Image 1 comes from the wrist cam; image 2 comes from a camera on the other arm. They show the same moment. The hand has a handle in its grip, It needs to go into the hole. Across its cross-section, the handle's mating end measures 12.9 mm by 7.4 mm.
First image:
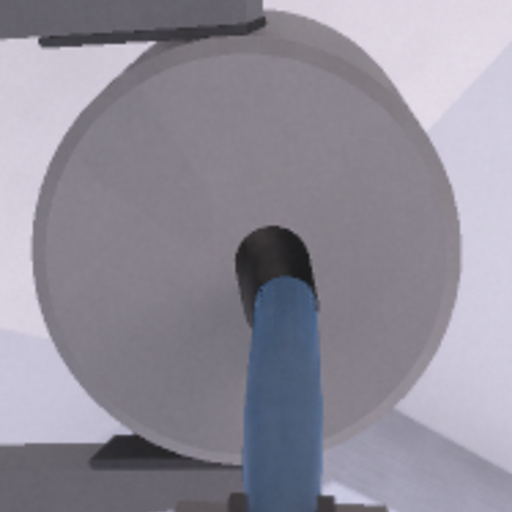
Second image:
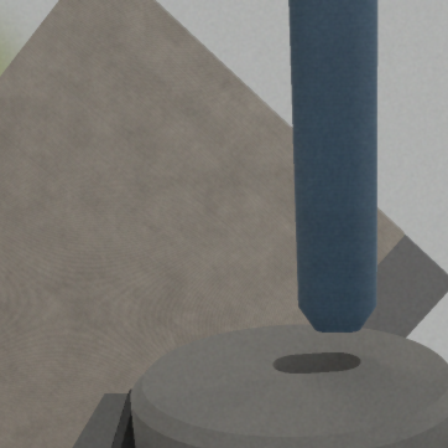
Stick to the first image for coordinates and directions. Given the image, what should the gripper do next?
Turn the handle 12 deg anticlockwise, as seen from its tail end. Shift the handle 1.0 mm to the left and 3.5 mm toward the top of the picture. Then guide it straight in.
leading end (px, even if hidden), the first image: [285, 323]
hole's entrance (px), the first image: [276, 285]
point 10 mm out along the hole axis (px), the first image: [276, 301]
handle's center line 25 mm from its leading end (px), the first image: [284, 371]
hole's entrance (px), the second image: [316, 362]
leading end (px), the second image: [337, 328]
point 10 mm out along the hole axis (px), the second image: [315, 304]
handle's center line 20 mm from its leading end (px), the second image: [335, 206]
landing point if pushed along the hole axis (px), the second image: [338, 360]
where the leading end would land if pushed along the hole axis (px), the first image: [285, 313]

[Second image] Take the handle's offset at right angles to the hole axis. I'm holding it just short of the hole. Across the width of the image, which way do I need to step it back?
To the left.

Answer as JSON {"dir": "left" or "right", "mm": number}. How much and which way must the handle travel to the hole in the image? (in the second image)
{"dir": "left", "mm": 3.6}

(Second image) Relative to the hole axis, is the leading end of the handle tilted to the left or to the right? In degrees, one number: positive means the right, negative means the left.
0

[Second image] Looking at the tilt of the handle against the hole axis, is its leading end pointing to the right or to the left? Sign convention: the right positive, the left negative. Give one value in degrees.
0
